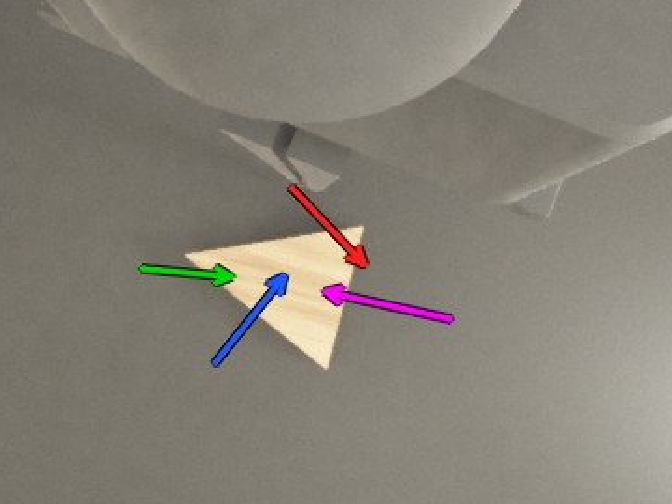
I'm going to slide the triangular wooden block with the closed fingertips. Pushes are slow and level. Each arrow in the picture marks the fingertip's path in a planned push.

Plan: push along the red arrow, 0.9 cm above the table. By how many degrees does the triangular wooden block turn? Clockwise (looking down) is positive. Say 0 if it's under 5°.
27
